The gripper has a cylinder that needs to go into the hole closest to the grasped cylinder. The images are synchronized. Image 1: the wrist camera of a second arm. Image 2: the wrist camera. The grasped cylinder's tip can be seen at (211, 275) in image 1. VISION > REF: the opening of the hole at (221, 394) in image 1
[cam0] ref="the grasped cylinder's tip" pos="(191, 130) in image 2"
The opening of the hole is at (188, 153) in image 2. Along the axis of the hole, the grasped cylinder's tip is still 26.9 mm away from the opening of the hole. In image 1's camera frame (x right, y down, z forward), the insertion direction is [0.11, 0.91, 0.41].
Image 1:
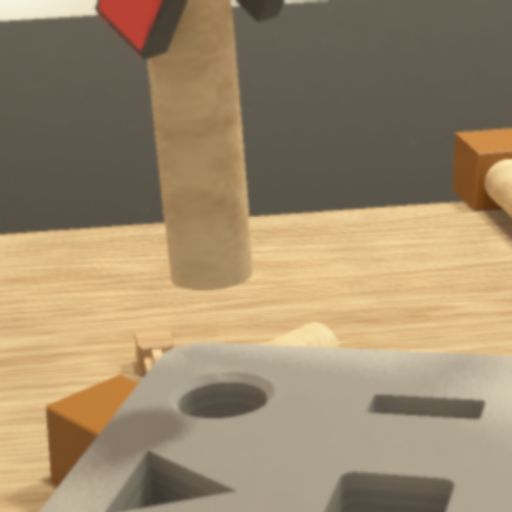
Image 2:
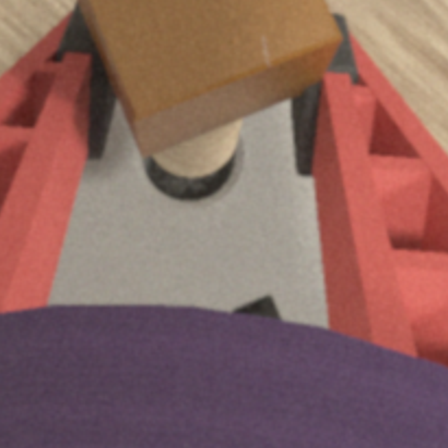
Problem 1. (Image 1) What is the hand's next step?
It's lined up and straight, so push it straight in.
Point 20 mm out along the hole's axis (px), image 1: (213, 306)
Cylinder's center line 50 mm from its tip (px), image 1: (189, 30)
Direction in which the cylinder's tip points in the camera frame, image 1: [0.11, 0.91, 0.41]
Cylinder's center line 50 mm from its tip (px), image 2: (193, 70)
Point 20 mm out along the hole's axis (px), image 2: (189, 137)
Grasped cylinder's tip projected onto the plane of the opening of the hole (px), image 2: (190, 153)
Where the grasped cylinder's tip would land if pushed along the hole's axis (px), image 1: (222, 393)
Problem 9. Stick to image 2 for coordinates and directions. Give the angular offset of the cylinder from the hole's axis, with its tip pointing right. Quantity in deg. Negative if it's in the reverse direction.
0.0
